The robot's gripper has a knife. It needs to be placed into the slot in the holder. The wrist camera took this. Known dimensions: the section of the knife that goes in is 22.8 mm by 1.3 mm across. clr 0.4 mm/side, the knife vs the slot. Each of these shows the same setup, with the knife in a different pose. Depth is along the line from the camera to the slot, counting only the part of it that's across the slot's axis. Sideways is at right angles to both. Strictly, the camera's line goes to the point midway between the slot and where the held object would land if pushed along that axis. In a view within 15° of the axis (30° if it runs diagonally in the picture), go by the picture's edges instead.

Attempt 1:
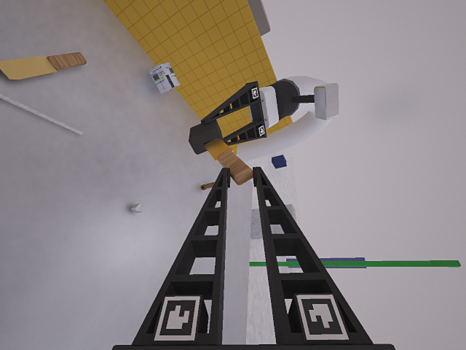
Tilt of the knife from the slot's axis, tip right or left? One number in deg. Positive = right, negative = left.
-13

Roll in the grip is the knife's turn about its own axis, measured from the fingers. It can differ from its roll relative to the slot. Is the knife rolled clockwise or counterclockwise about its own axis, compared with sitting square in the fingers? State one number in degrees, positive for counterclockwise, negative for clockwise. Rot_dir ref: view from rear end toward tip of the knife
22

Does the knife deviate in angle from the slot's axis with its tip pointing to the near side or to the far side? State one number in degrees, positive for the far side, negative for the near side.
6

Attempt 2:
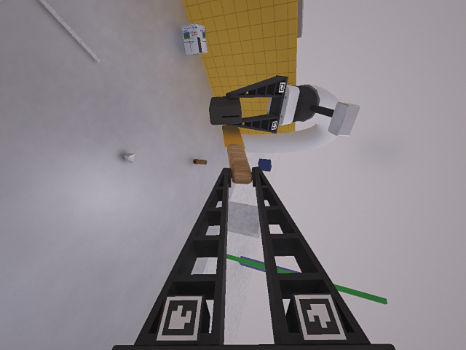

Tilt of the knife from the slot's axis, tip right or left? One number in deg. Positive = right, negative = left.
-4

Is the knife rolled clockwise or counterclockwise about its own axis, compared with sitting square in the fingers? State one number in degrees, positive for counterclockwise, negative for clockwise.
-12

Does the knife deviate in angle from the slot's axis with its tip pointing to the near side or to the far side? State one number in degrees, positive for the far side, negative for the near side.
0

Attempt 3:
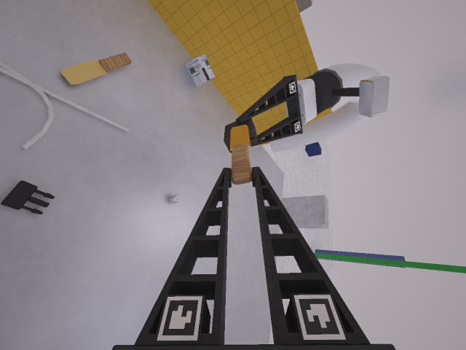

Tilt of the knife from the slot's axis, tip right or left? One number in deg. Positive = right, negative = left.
0

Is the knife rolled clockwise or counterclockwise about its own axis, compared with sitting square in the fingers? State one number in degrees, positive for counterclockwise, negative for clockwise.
11

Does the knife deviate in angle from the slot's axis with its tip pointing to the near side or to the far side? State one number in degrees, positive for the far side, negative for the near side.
0

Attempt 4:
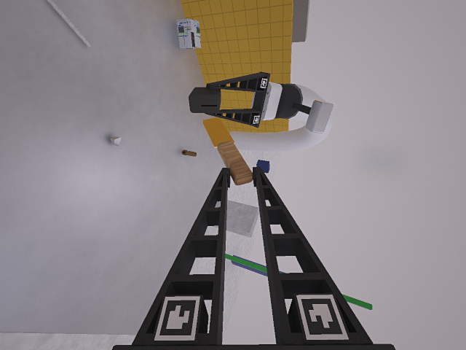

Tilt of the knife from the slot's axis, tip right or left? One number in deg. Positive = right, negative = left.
-21

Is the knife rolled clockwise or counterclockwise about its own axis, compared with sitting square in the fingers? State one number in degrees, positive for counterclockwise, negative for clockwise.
-1

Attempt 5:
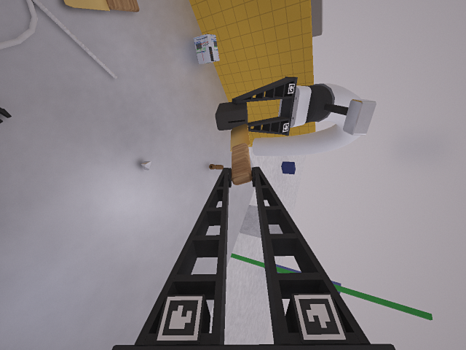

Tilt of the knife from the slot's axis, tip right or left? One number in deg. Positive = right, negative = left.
-3

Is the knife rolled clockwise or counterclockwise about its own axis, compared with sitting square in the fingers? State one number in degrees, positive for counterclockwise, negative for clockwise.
18

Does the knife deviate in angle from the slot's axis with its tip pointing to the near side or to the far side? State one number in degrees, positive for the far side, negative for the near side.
-1

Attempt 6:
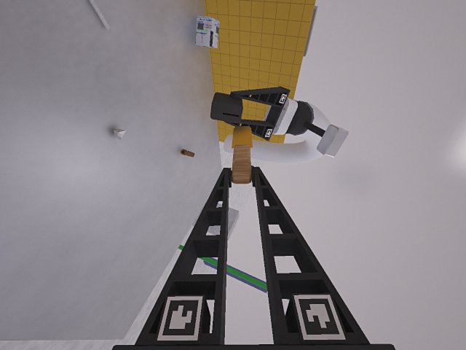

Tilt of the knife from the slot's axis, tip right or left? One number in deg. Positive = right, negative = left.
2

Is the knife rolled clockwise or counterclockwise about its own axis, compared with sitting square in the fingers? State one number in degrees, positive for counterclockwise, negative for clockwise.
0

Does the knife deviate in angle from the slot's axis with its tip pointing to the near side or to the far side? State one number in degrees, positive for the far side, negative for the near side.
0

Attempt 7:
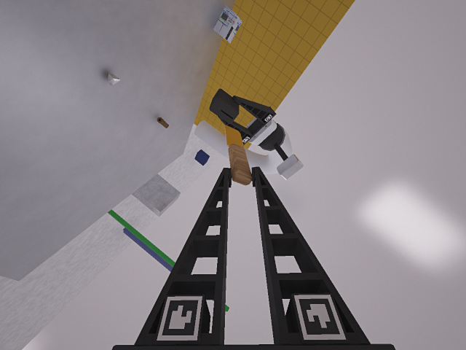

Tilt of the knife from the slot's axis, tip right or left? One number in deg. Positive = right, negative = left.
-6

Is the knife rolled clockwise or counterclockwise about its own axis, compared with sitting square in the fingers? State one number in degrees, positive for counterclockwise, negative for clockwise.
-30

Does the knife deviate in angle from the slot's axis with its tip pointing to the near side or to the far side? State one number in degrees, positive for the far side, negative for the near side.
5

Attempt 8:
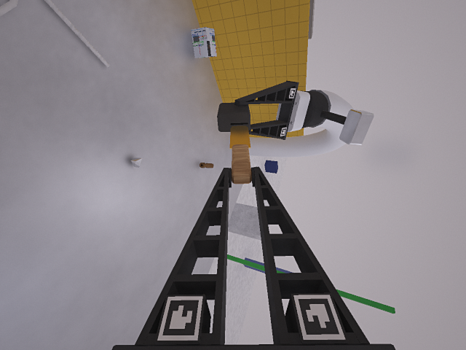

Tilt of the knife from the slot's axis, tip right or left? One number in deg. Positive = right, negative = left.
0

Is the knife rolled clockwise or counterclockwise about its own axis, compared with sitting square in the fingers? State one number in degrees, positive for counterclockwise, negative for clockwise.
0

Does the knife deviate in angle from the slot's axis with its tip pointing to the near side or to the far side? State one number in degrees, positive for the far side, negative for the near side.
0
